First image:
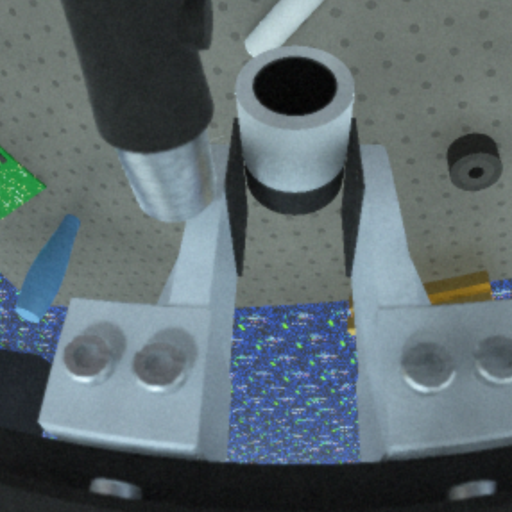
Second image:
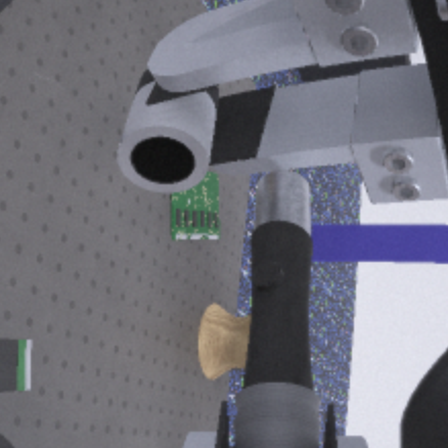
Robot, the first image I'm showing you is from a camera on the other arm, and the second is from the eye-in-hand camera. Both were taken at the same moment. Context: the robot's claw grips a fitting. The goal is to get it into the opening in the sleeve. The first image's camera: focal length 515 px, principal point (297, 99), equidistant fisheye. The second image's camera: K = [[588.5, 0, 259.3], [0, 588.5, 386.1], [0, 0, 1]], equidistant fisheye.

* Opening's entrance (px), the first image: (295, 84)
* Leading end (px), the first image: (176, 188)
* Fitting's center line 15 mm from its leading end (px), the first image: (152, 109)
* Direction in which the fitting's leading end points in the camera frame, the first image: [-0.01, 0.69, 0.73]
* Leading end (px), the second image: (283, 188)
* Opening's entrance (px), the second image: (162, 161)
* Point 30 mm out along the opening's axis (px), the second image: (137, 286)
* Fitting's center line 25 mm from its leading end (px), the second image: (280, 289)
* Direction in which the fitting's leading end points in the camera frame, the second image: [0.04, -0.90, 0.44]
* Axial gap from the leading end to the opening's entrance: 0.0002 m
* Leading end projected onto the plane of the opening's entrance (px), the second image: (283, 187)
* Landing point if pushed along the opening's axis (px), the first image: (176, 189)
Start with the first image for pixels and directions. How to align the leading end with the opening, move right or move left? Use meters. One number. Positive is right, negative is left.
0.0179
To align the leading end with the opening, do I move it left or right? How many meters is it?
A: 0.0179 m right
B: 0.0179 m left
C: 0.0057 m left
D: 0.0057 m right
A
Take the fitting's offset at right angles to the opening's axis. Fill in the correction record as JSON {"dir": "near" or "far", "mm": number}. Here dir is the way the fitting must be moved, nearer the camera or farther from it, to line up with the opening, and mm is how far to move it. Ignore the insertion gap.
{"dir": "far", "mm": 16.2}
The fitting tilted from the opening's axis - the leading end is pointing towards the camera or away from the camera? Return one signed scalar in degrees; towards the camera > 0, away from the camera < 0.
0
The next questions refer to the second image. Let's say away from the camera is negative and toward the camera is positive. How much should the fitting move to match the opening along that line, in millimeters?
+3.8 mm
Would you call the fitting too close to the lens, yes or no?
No
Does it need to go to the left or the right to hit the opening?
left
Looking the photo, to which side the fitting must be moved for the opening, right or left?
Left
